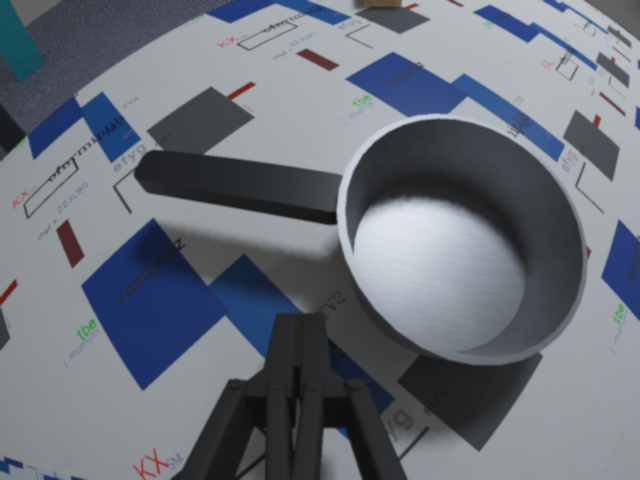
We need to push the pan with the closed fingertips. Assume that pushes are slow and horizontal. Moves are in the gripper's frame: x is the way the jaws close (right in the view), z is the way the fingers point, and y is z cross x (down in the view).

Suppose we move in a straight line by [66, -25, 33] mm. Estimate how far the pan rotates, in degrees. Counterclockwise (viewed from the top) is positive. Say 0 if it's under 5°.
0

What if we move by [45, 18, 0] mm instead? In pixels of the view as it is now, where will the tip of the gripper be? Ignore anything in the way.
[389, 353]

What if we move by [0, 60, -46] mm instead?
[305, 469]

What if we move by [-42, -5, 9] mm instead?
[219, 310]

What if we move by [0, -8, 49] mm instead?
[303, 263]
